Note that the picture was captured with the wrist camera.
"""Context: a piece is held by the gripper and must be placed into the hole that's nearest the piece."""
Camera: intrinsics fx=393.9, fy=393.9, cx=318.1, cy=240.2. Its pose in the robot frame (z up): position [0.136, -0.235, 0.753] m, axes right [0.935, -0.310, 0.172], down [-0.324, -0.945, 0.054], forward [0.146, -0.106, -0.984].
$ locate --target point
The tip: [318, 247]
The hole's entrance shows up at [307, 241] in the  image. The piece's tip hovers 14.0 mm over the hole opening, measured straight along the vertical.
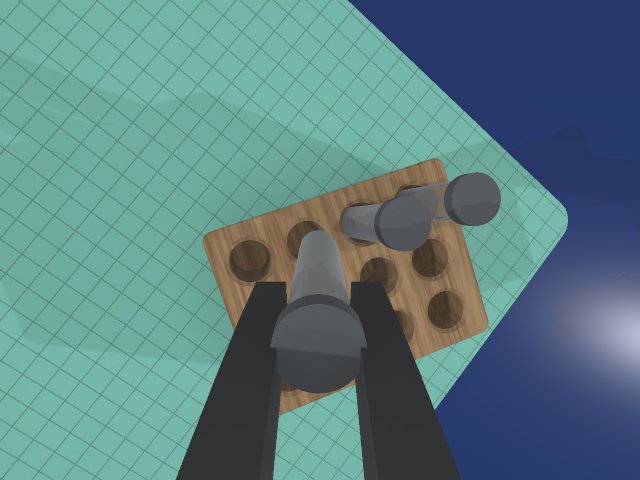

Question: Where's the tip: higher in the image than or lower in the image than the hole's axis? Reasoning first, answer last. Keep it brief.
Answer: Tip at [318, 247], hole at [307, 241]
Gap along the axis ≈ 14.0 mm
Pushed straight in, it lands at [313, 245]
Its miss has a component of 4.1 px down in the image
Scale that way ≈ 2.16 px/mm
Offset = 4.1 / 2.16 = 1.9 mm
Final answer: Lower
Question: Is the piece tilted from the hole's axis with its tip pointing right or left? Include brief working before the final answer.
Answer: Tip at [318, 247]
50 mm back along its center line: [318, 283]
If it were straight, that would be at [347, 259]
The difference has a component of 27.5 px left
At about 3.23 px/mm, that's 27.5 / 3.23 = 8.5 mm
Its rear end leans asin(8.5 / 50) = 10° that way, so its tip points right
Final answer: Right
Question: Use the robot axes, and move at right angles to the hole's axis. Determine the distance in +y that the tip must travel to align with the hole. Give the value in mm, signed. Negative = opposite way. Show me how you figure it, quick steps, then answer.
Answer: Move right ≈ -2.6 mm, along [0.95, -0.32, 0.00]
Move down in the image ≈ -1.9 mm, along [-0.32, -0.95, 0.00]
y: -2.6 × -0.32 + -1.9 × -0.95 = 2.6 mm
Final answer: 2.6
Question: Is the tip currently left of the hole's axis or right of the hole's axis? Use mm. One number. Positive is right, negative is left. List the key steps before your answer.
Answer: Tip at [318, 247], hole at [307, 241]
Gap along the axis ≈ 14.0 mm
Pushed straight in, it lands at [313, 245]
Its miss has a component of 5.5 px right
Scale that way ≈ 2.14 px/mm
Offset = 5.5 / 2.14 = 2.6 mm
Final answer: 2.6
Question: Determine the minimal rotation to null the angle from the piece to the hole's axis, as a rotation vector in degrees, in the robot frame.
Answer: [-5, 12, 0]
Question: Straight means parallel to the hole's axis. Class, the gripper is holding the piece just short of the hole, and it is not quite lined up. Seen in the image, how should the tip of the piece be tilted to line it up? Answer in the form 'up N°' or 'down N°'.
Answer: down 8°
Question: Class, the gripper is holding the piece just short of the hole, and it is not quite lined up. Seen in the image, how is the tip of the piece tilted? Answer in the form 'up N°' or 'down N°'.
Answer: up 8°
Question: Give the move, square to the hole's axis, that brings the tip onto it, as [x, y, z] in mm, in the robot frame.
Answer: [-1.8, 2.6, 0.0]
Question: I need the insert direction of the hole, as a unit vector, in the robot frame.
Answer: [0.00, 0.00, -1.00]
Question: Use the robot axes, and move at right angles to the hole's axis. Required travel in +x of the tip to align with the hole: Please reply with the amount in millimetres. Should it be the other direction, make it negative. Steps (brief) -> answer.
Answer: Move right ≈ -2.6 mm, along [0.95, -0.32, 0.00]
Move down in the image ≈ -1.9 mm, along [-0.32, -0.95, 0.00]
x: -2.6 × 0.95 + -1.9 × -0.32 = -1.9 mm
Final answer: -1.9
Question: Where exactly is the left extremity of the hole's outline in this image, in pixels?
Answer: [287, 241]
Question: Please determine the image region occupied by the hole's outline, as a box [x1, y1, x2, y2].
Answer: [287, 220, 328, 262]
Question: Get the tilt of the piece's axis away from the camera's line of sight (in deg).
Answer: 12°
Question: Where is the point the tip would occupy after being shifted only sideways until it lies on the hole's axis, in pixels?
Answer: [312, 243]
